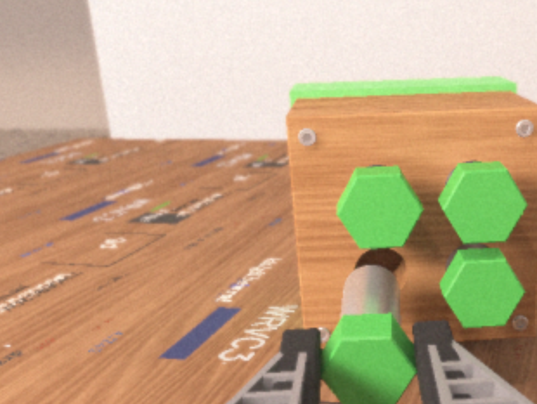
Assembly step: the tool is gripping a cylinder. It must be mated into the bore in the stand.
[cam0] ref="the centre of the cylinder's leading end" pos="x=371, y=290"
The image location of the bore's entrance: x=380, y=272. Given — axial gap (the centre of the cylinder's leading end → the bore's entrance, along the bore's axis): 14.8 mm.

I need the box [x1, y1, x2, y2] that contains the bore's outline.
[353, 247, 407, 298]
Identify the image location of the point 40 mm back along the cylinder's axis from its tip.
x=368, y=373
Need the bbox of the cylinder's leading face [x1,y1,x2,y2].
[343, 265, 399, 314]
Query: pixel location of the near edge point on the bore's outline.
x=378, y=247
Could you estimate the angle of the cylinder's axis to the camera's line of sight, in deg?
28°
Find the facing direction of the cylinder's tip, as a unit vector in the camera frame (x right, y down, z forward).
[-0.03, -0.45, 0.89]
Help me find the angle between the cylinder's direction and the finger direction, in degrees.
6°
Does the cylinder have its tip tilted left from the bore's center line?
No
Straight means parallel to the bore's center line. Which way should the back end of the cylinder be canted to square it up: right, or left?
It should be canted right.
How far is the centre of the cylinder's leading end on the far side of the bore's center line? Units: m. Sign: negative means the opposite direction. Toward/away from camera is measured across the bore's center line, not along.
-0.001
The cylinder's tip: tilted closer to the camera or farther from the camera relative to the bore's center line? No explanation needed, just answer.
Closer
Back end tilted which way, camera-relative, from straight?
Away from the camera.
